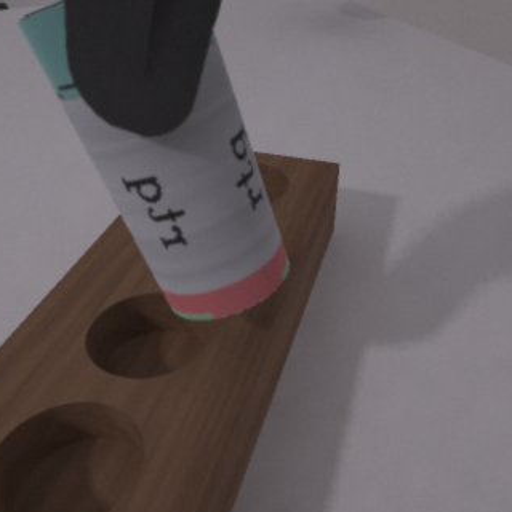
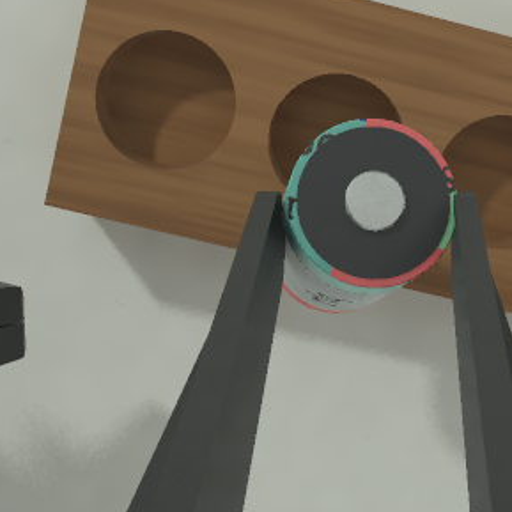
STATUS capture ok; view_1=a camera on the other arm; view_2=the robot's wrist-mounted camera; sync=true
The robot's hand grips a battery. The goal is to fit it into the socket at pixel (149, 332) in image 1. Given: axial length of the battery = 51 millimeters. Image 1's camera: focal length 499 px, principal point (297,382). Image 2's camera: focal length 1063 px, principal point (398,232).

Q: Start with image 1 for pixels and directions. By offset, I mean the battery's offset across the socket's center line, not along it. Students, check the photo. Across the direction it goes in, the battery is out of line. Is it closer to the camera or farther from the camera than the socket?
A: Closer
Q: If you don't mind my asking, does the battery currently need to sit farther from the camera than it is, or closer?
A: farther
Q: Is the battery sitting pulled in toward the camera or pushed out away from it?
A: Pulled in toward the camera, 5.7 mm.
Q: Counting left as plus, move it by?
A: 18.9 mm
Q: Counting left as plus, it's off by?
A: -18.9 mm
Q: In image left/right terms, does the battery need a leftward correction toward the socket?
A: Yes
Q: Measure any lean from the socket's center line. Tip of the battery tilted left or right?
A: Right
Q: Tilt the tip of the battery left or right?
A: Left
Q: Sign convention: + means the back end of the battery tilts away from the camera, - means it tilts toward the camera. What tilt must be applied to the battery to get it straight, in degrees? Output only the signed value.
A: -10.7
